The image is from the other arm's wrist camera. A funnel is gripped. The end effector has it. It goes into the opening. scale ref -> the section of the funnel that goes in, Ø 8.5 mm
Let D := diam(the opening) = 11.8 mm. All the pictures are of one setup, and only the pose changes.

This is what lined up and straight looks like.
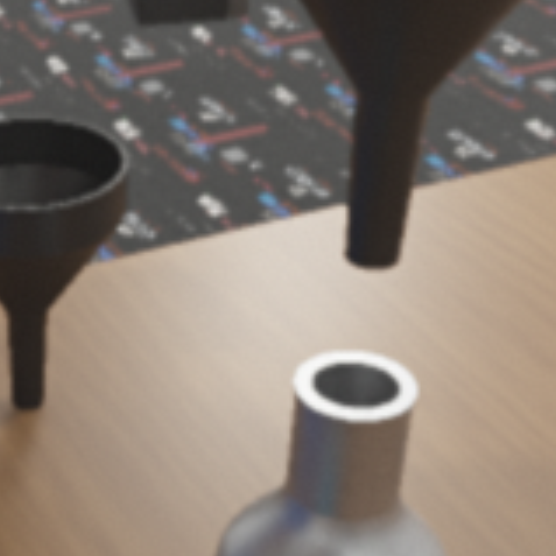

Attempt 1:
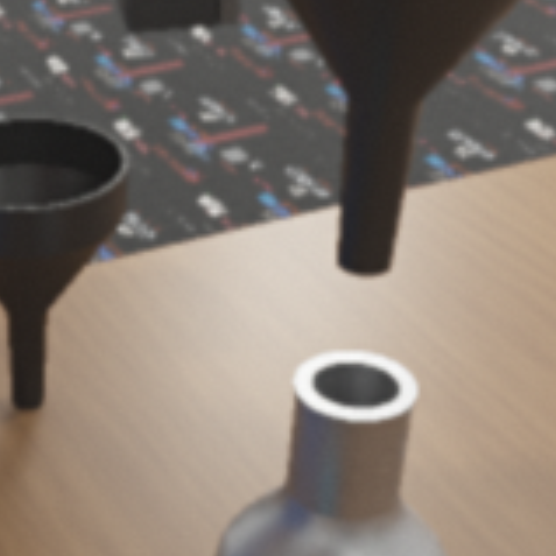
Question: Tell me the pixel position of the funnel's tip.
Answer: [363, 263]
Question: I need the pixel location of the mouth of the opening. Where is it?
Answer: [355, 384]

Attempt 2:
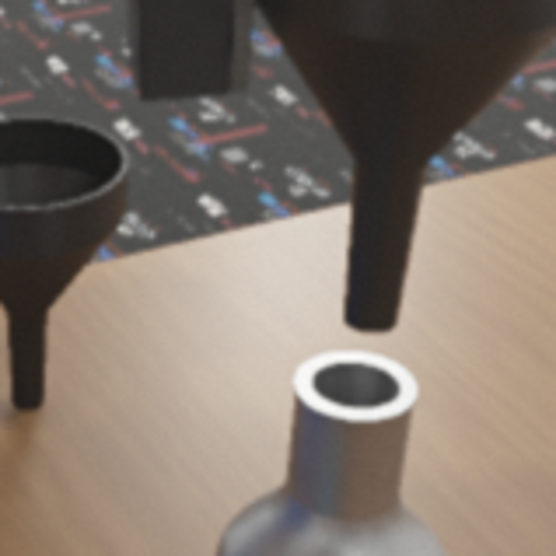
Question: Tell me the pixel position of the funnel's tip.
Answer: [370, 320]
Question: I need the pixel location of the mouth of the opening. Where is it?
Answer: [355, 384]

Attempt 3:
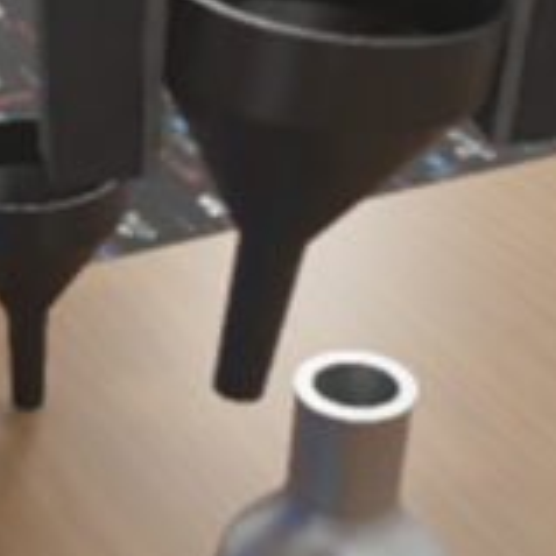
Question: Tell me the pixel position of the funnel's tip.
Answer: [237, 388]
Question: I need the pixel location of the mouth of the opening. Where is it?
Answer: [355, 384]

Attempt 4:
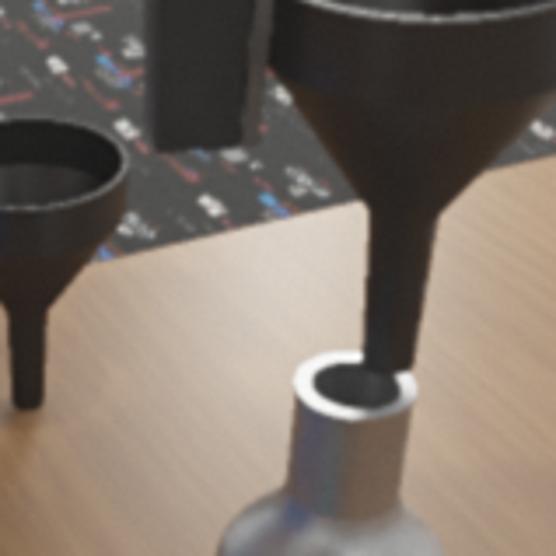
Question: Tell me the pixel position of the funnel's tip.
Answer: [387, 362]
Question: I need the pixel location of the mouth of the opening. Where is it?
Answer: [355, 384]

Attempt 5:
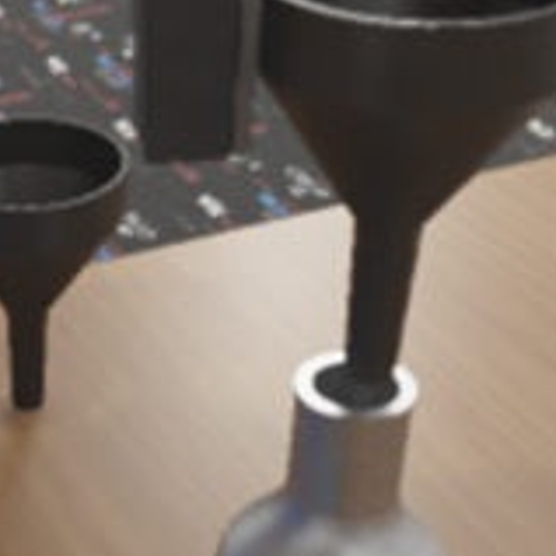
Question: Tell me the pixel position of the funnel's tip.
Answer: [369, 371]
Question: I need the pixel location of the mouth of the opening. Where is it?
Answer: [355, 384]

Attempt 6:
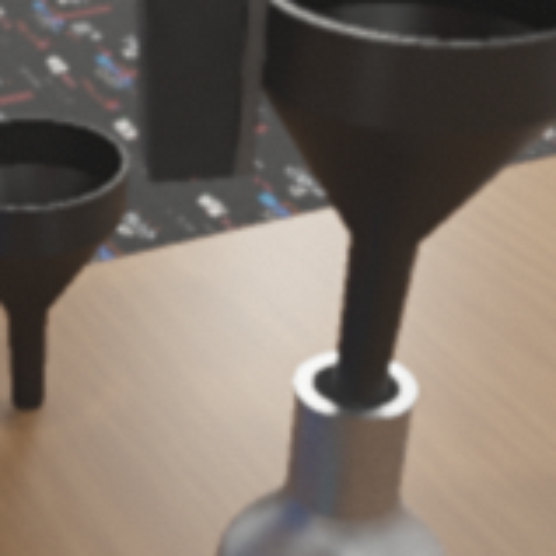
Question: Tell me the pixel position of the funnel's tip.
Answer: [358, 388]
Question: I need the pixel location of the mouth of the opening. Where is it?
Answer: [355, 384]

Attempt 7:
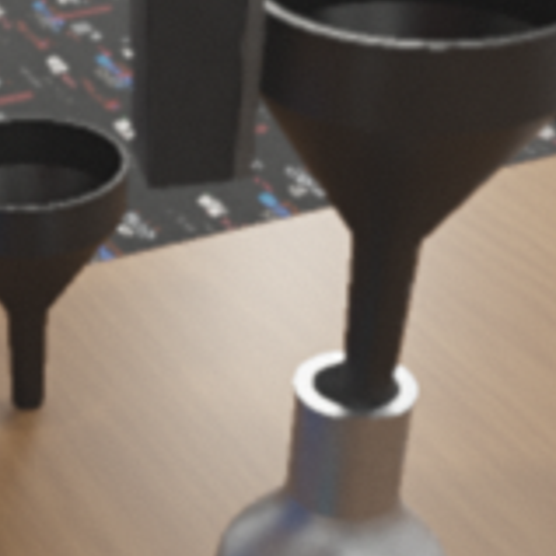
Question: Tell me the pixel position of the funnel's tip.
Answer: [366, 386]
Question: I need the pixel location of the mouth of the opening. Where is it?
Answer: [355, 384]
